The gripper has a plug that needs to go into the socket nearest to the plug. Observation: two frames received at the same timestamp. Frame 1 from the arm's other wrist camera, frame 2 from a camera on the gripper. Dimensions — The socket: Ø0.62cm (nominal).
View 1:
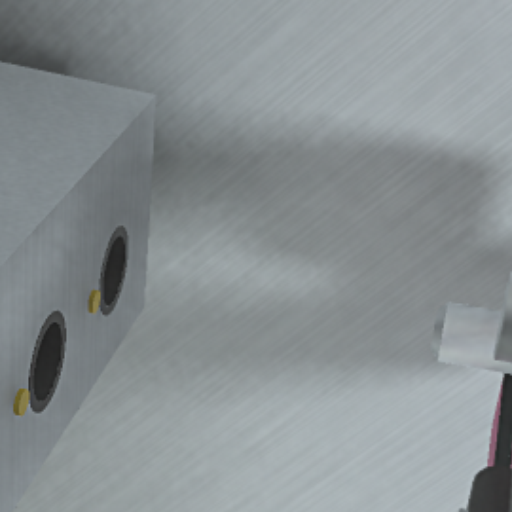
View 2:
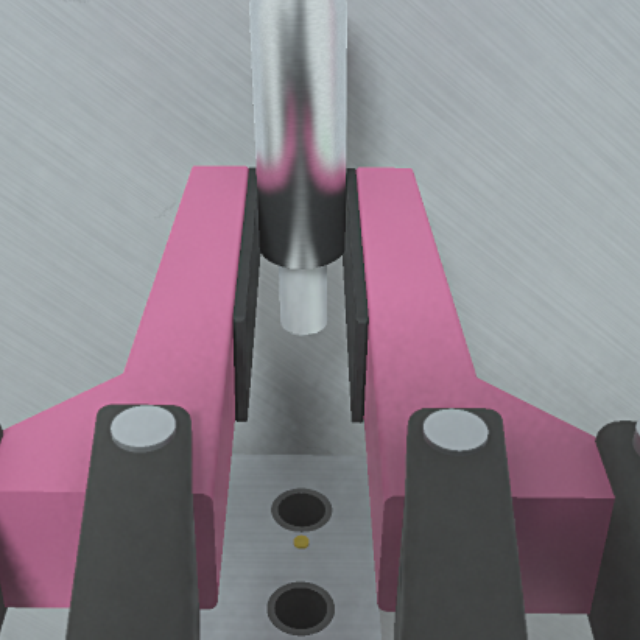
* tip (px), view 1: (434, 329)
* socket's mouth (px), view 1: (113, 270)
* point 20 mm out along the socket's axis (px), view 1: (340, 315)
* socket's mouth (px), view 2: (301, 509)
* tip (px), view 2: (304, 326)
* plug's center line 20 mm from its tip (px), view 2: (301, 174)
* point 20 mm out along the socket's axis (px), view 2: (303, 387)
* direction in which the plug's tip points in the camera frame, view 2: [0.02, 0.85, 0.52]
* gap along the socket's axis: 0.0284 m
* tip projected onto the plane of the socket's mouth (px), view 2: (301, 505)
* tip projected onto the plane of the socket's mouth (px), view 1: (116, 266)
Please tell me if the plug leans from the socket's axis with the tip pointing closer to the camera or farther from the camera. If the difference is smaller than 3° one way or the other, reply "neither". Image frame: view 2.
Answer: neither
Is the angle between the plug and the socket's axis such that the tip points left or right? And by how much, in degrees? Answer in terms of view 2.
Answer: 2° right
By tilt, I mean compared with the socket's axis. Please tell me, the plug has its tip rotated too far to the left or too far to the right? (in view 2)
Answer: Too far to the right.
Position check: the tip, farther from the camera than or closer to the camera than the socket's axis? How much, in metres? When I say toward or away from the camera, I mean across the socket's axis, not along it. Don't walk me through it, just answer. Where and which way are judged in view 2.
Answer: 0.0008 m farther
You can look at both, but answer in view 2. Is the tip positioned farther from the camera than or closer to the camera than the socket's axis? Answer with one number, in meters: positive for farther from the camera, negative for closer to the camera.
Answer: 0.0008
